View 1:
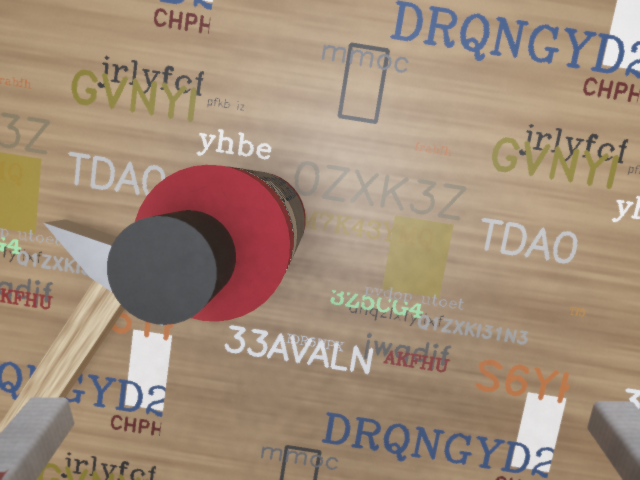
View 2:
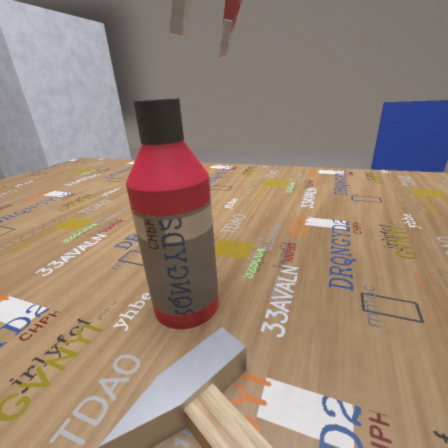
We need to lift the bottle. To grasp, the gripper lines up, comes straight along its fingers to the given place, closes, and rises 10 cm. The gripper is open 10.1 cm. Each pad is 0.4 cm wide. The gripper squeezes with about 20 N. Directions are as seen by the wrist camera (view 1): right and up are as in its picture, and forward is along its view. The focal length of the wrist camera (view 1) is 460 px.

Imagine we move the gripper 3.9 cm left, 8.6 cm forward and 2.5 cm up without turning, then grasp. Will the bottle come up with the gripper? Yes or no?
Yes
